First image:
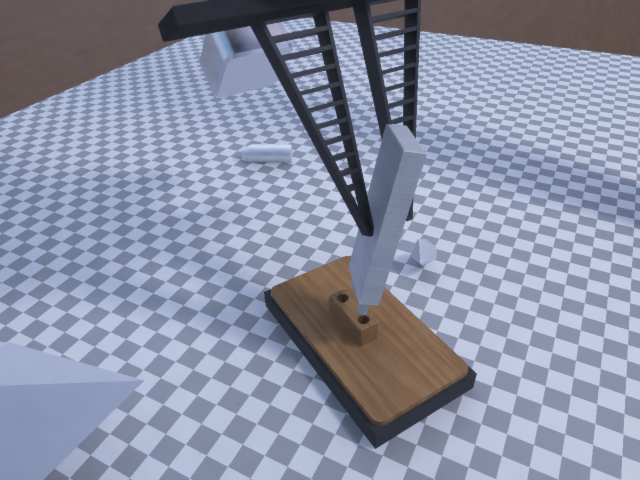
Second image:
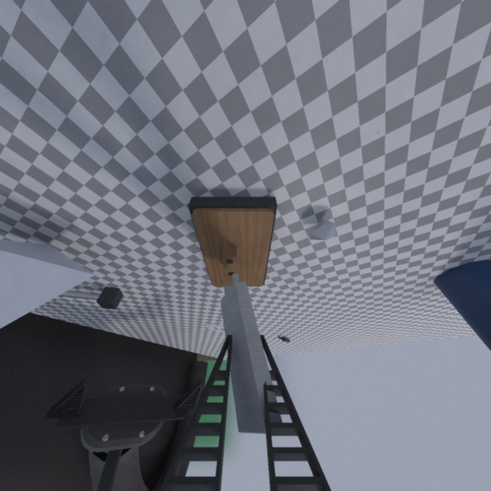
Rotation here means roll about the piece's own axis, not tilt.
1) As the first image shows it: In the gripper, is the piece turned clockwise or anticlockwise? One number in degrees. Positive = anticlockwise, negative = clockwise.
-26
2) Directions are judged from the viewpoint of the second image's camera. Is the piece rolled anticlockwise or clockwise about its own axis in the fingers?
clockwise
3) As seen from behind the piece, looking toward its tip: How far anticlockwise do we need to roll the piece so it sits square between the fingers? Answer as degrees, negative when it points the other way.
+26
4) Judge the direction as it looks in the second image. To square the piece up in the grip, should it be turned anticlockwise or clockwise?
anticlockwise
